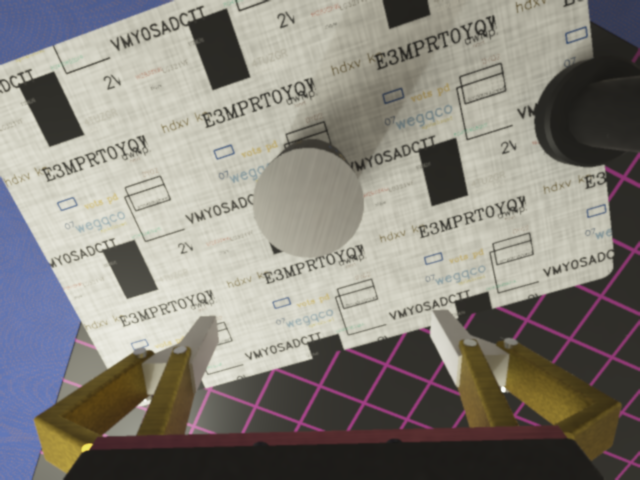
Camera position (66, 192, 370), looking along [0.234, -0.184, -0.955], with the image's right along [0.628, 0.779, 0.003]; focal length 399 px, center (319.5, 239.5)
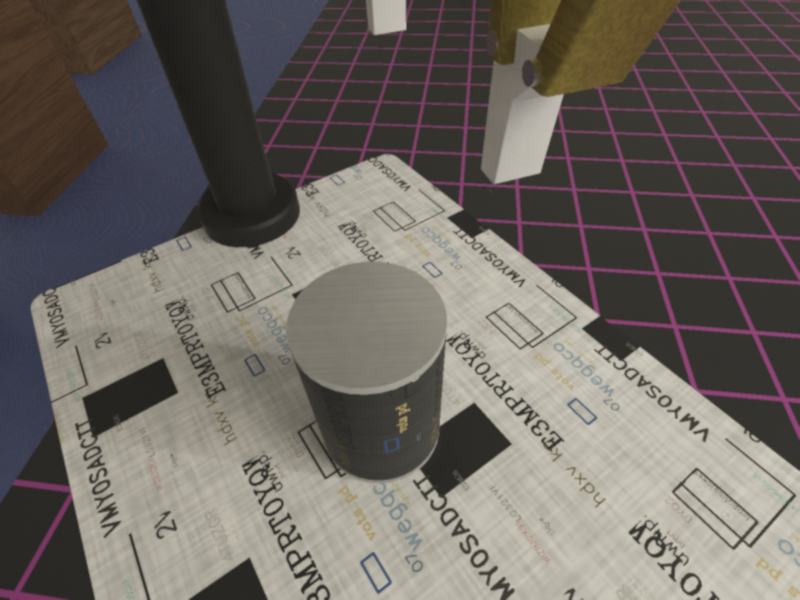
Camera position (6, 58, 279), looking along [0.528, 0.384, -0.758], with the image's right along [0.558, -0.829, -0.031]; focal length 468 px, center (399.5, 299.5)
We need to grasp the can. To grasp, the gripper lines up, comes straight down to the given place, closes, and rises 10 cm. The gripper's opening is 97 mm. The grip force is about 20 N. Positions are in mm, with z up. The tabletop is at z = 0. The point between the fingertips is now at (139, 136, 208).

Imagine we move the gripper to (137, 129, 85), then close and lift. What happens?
A finger catches its edge, and pushes it aside.

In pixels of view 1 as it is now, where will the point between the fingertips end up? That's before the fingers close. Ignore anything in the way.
(313, 247)
